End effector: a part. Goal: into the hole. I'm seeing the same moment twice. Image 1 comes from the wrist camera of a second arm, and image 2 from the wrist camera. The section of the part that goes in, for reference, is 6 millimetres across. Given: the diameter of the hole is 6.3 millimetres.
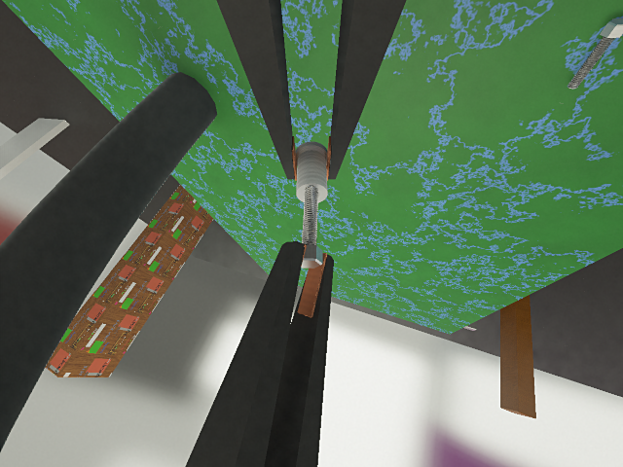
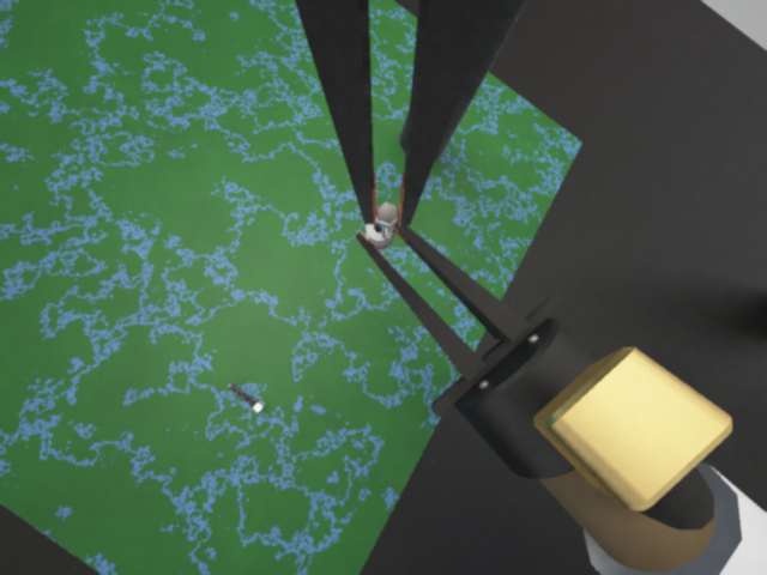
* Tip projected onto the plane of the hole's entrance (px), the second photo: [386, 235]
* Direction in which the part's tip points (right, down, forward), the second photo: [0.00, 0.06, 1.00]

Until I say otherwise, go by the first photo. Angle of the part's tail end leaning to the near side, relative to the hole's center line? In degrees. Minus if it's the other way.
-2

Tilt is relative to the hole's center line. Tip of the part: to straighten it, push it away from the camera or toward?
Away
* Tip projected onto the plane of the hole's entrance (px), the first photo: [311, 185]
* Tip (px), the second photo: [386, 234]

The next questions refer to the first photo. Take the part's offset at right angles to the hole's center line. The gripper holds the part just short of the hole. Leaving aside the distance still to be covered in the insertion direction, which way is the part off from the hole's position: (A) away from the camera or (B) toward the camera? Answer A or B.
B

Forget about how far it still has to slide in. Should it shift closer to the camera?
No

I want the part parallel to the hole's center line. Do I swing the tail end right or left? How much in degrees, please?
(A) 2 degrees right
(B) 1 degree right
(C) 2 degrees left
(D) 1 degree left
A
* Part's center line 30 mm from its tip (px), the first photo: [308, 250]
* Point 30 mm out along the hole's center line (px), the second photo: [378, 213]
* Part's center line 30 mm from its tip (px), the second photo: [387, 217]
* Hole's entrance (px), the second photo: [379, 227]
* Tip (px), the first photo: [311, 189]
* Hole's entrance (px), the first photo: [311, 194]
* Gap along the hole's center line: 0.22 cm
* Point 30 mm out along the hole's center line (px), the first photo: [312, 251]

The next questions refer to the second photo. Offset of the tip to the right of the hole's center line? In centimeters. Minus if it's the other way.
0.41

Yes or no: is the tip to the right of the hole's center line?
Yes
